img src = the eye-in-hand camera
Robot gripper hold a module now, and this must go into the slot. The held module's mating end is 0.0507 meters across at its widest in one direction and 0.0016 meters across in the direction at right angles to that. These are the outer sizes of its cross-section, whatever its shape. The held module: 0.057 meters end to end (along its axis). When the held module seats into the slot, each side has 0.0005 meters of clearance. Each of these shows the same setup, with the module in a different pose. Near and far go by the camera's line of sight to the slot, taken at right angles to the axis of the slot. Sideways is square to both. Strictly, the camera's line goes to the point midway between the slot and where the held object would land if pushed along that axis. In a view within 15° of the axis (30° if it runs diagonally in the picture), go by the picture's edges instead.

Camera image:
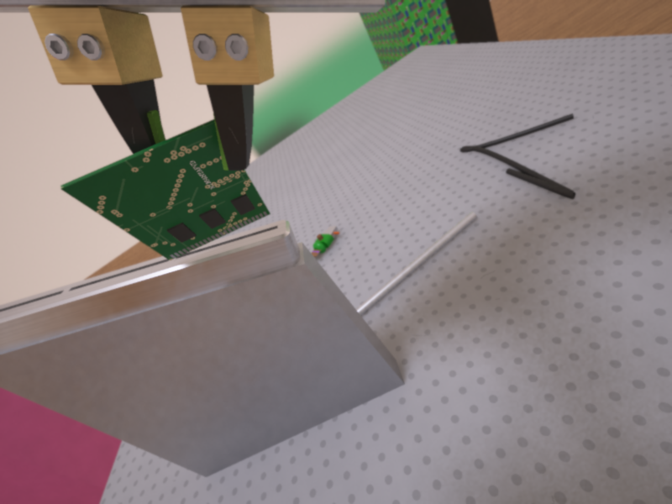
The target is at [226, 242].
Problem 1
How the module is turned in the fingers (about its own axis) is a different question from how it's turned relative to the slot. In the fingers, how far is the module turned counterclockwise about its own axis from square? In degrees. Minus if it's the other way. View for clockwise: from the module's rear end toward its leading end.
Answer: 25

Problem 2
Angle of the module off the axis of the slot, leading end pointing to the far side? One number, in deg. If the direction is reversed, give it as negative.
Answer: 30

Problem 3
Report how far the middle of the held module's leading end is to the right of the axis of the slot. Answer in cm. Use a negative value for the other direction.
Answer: -0.1

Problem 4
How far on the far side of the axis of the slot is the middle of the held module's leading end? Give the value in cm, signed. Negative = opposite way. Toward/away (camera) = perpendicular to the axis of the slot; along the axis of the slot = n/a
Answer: -0.3

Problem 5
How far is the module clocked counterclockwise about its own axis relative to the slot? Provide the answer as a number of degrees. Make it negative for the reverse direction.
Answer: 11
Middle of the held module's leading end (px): [220, 235]
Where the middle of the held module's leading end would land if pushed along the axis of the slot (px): [225, 245]
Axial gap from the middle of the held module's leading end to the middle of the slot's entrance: 0.6 cm

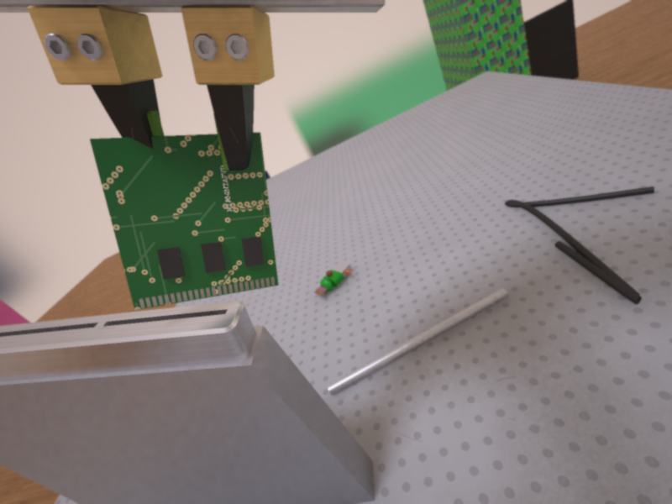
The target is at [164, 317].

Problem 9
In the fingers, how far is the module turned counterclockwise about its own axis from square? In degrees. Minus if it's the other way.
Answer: 18

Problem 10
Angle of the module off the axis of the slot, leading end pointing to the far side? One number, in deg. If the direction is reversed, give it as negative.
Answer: -9

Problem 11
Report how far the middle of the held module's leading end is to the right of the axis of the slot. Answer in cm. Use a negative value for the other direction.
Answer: 1.8

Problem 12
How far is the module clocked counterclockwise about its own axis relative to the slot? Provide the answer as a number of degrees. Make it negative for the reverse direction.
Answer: 22
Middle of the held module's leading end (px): [211, 296]
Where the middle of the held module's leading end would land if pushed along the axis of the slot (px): [217, 309]
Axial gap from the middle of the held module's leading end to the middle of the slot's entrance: 0.7 cm

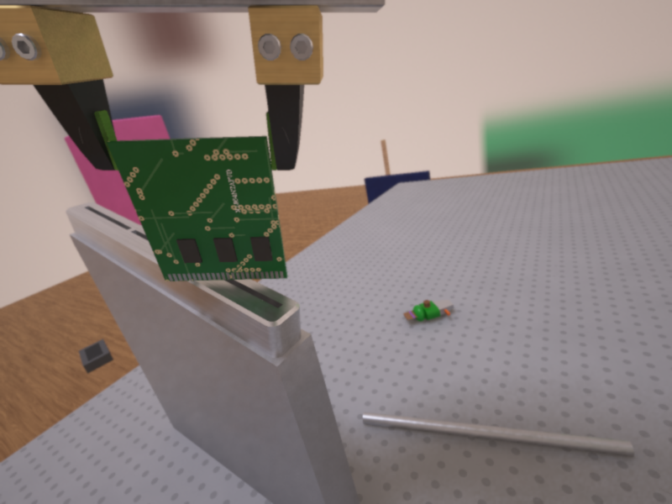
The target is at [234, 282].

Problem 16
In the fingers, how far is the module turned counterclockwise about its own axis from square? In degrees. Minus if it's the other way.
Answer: 0

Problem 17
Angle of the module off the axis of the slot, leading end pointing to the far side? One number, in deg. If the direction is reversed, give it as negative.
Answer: 2

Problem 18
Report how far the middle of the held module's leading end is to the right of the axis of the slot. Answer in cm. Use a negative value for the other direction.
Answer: -0.3

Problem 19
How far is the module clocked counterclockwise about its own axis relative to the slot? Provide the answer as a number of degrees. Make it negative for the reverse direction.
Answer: 34
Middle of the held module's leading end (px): [226, 279]
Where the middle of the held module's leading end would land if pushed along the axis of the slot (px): [227, 283]
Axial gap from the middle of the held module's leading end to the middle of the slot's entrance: 0.2 cm

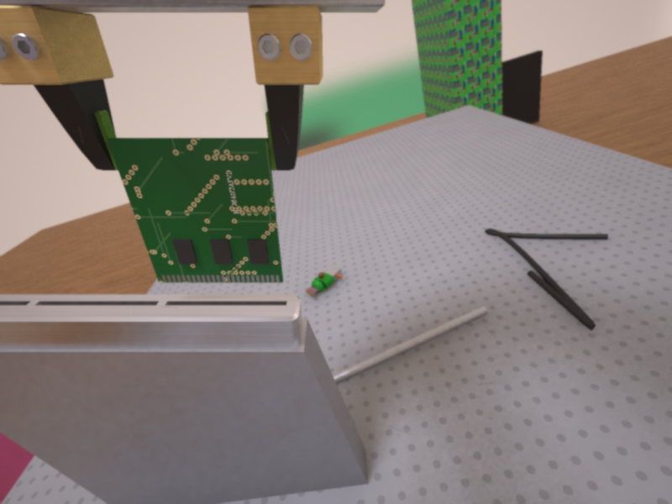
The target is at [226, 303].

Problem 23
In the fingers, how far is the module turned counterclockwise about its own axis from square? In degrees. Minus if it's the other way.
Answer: 0

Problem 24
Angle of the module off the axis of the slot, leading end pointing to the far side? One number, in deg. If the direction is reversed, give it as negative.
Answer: 0

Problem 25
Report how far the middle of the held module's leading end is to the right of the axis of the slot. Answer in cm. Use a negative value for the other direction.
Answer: 0.0

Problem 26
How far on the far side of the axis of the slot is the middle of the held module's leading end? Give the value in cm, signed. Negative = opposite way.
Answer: 0.0

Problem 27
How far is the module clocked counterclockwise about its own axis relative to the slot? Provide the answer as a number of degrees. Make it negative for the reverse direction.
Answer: 0
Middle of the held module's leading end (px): [221, 281]
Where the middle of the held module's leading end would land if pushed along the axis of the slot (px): [226, 303]
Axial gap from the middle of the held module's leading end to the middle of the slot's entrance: 1.1 cm

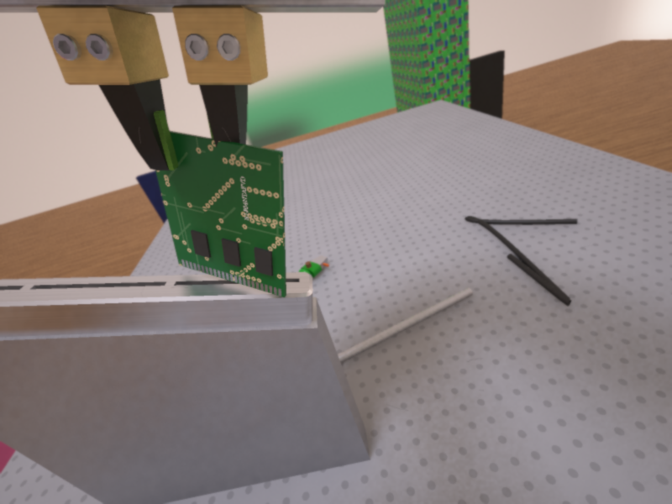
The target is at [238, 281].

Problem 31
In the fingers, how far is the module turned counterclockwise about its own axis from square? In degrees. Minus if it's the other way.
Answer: -20

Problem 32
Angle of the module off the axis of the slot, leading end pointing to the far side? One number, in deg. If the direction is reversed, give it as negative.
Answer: 1

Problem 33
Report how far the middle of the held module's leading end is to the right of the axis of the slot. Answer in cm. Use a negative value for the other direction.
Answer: -0.3

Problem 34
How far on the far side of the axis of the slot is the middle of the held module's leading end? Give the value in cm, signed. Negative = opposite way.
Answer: -0.1

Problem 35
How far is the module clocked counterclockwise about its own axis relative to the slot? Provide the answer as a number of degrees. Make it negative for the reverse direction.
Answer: -25
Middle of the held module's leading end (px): [230, 279]
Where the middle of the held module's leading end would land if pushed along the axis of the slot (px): [231, 285]
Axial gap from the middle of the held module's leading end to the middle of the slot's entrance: 0.3 cm

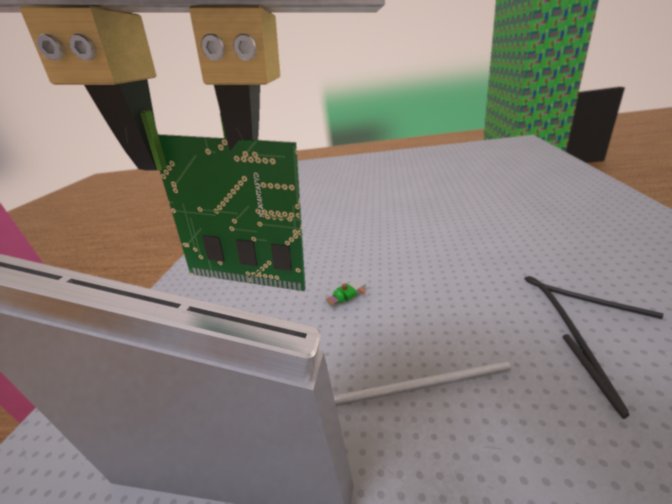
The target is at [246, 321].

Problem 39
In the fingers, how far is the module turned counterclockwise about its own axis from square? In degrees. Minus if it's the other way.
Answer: -13

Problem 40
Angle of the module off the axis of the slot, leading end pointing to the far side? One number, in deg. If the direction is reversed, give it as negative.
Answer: -3

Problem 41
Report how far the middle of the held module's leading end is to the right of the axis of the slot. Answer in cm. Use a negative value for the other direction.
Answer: 0.0

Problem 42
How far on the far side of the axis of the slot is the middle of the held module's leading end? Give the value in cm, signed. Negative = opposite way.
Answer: 0.8

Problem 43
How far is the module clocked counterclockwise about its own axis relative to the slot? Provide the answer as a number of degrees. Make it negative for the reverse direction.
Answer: -3
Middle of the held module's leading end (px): [246, 281]
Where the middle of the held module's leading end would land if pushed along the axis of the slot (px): [246, 308]
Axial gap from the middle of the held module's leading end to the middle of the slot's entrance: 1.5 cm

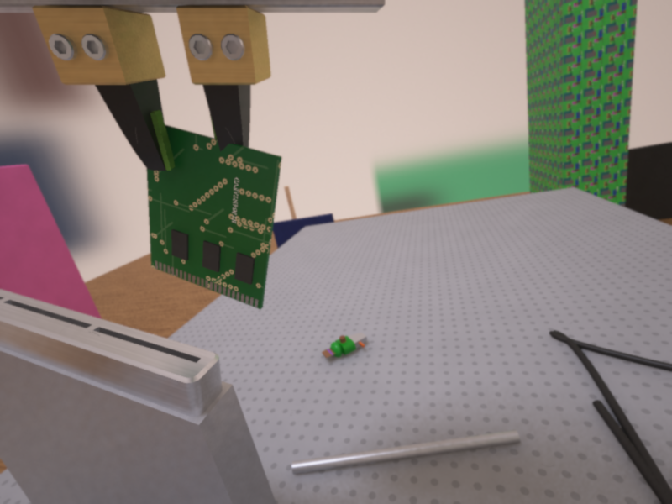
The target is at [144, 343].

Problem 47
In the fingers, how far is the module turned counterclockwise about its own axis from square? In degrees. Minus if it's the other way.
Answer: -19

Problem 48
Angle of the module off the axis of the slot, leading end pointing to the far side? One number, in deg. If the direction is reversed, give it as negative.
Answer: 6

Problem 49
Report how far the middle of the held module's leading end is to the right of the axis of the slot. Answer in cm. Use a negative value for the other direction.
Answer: 2.4

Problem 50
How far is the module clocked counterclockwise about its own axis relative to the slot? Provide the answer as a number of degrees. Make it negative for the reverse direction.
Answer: 0
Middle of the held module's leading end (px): [205, 286]
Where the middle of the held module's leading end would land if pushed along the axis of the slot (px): [210, 334]
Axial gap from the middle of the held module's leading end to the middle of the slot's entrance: 2.3 cm

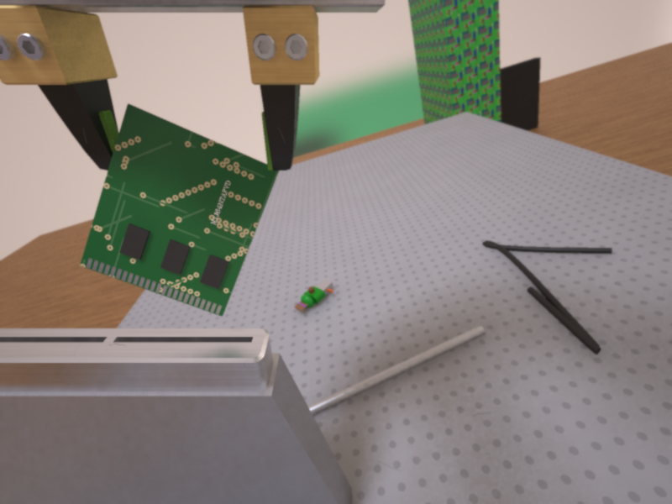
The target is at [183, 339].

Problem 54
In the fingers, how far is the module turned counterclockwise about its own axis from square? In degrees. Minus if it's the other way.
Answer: 4

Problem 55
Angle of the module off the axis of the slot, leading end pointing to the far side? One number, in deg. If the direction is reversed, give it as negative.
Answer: -3

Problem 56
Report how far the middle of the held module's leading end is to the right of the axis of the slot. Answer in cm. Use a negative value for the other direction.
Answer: -0.4

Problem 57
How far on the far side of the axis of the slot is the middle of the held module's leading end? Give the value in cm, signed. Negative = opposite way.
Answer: 0.8

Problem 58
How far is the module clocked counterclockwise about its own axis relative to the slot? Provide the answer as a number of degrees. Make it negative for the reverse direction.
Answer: 0
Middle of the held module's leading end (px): [154, 291]
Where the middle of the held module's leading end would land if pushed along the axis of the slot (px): [168, 330]
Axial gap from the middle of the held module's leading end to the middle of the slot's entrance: 1.9 cm
